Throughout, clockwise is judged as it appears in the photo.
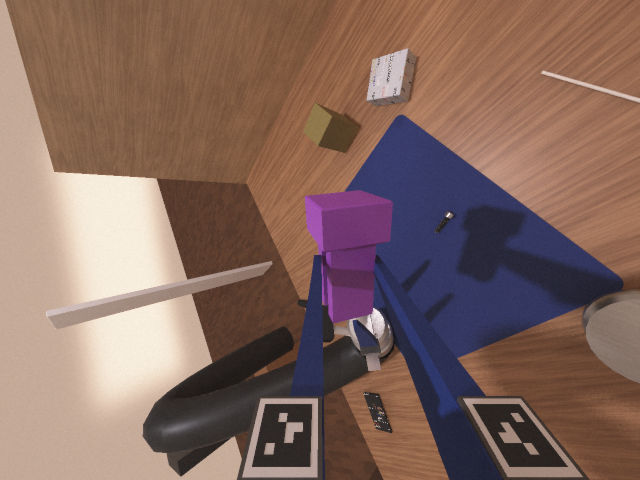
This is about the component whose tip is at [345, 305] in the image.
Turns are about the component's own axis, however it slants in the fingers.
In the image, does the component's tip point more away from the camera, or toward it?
away
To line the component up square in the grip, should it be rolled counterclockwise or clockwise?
clockwise
